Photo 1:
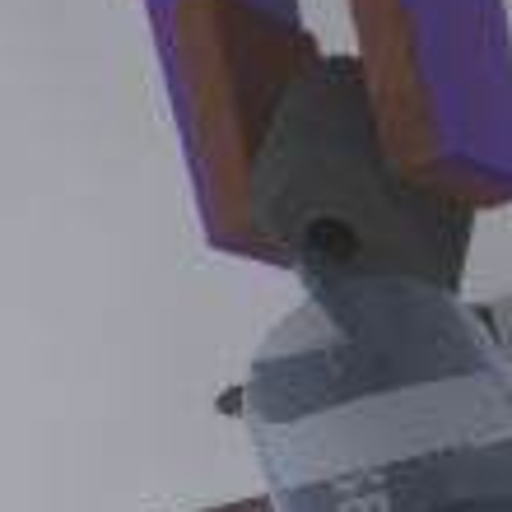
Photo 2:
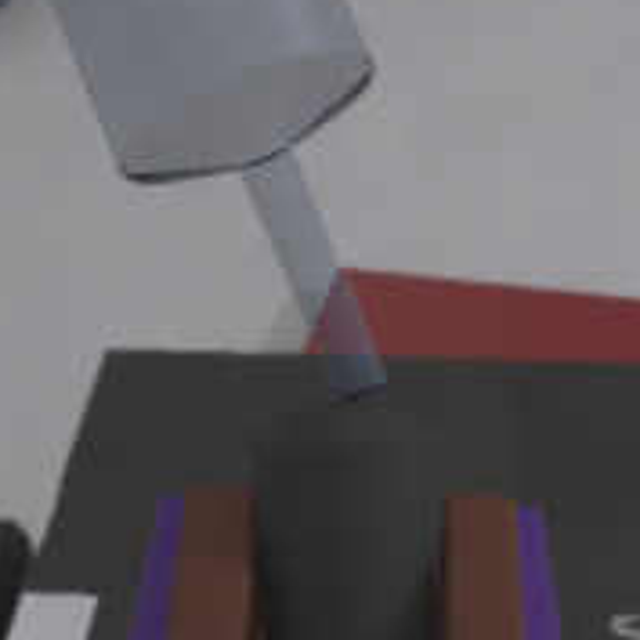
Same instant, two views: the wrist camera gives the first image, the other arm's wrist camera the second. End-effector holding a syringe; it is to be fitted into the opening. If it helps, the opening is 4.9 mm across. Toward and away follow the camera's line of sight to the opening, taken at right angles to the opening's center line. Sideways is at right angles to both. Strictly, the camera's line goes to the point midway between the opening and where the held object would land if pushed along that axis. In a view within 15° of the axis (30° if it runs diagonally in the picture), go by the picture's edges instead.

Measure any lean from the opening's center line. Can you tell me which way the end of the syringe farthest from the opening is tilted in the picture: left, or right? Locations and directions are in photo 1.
Right

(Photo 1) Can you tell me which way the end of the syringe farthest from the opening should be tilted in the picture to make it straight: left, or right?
Left

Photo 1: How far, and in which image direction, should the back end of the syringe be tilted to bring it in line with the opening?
20° to the left

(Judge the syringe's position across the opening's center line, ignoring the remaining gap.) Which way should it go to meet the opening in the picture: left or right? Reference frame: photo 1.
Right

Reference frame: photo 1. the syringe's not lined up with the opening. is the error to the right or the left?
to the left

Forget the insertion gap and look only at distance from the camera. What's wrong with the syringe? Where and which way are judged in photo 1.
Too far from the camera.

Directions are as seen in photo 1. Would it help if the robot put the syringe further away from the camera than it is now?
No

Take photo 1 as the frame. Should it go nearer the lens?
Yes
